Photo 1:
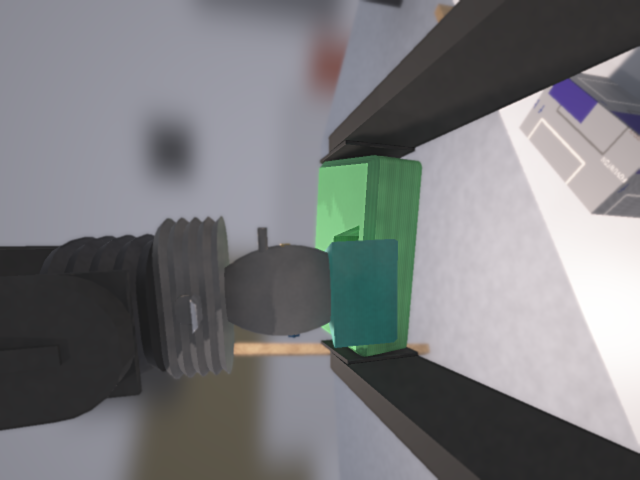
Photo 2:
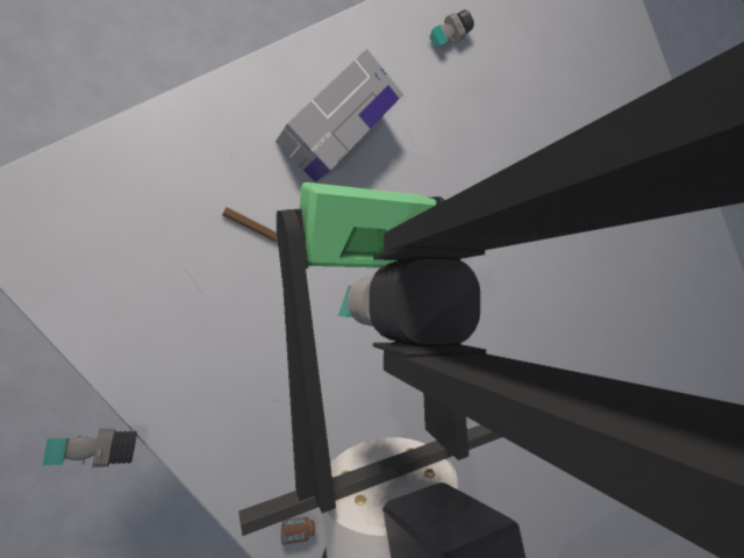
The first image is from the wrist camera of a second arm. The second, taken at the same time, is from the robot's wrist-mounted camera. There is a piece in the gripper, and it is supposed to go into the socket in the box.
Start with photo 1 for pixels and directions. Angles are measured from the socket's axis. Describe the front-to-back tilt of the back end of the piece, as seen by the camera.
Leaning away from the camera

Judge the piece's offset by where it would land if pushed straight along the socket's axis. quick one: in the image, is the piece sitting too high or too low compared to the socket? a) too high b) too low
b

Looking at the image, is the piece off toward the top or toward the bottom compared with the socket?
It's off toward the bottom of the image.

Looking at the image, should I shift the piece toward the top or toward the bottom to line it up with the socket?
Shift it toward the top of the image.

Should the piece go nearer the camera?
No
